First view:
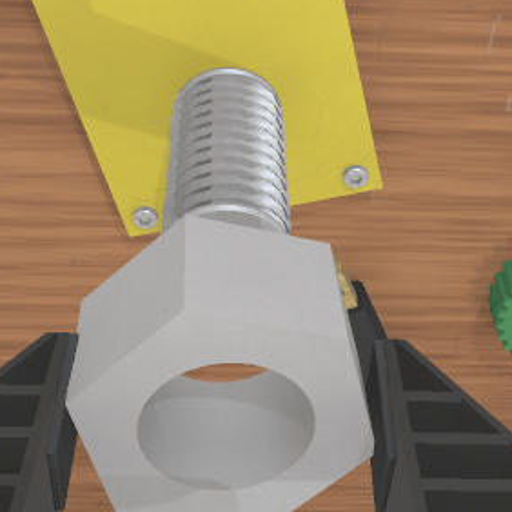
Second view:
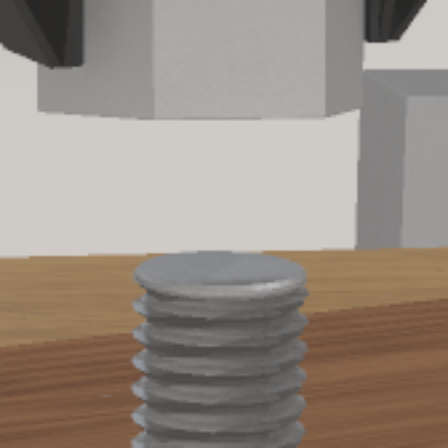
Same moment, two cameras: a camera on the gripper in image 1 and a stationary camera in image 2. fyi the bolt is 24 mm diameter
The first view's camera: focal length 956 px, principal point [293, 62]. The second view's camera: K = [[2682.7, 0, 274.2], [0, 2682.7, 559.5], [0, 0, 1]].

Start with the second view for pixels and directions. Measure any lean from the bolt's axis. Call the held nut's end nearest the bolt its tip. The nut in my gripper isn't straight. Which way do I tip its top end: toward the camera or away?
Toward the camera.
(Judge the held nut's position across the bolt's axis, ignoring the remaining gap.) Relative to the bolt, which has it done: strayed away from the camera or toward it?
away
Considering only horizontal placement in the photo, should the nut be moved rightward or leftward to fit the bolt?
It should be moved rightward.
